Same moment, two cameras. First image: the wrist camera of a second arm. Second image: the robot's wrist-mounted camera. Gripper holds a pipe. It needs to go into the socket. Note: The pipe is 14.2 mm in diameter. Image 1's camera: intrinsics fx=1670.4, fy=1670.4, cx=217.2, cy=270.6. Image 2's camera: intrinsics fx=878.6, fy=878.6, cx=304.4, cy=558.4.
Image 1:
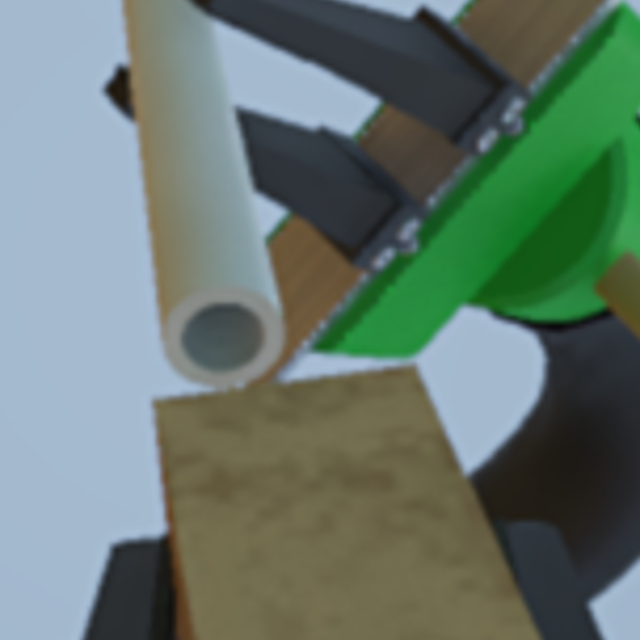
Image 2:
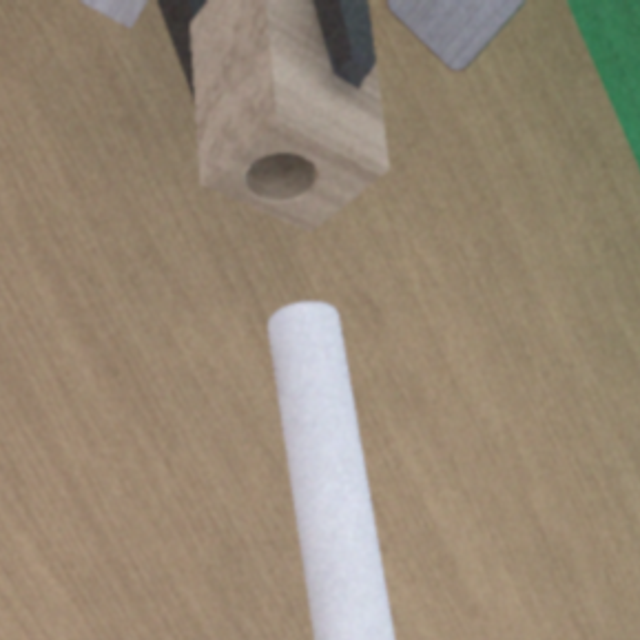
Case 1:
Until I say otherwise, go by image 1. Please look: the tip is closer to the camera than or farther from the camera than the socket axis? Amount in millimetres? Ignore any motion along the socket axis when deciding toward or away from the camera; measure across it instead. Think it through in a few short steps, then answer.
Image 1: tip at (223, 337), socket at (281, 525)
Image 2: tip at (303, 321), socket at (281, 179)
Let g be the gap along the axis, d the offset away from image 1's camera, and s the offset to the right in image 1
s ≈ -0.8 mm
In image 1 it looks 22.1 mm out along the axis: 0.63 g - 0.78 d = 22.1
In image 2 it looks 1.8 mm across the axis (right is positive): -0.63 d + 0.77 s = 1.8
Solving: g = 30.3 mm, d = -3.8 mm
Final answer: 3.8 mm closer
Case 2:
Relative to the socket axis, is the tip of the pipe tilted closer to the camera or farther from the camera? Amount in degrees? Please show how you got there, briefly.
Tip at (223, 337)
50 mm back along its center line: (188, 138)
If it were straight, that would be at (174, 153)
The difference has a component of 11.1 px closer to the camera
At about 6.49 px/mm, that's 11.1 / 6.49 = 1.7 mm
Its rear end leans asin(1.7 / 50) = 2° that way, so its tip points farther from the camera
Final answer: 2 deg farther
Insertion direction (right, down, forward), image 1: [0.13, 0.48, -0.87]
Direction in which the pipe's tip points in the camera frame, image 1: [0.09, 0.52, -0.85]
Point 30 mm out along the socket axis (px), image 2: (292, 311)
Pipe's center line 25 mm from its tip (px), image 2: (321, 437)
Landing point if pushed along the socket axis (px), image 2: (290, 189)
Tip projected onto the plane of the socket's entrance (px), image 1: (265, 497)
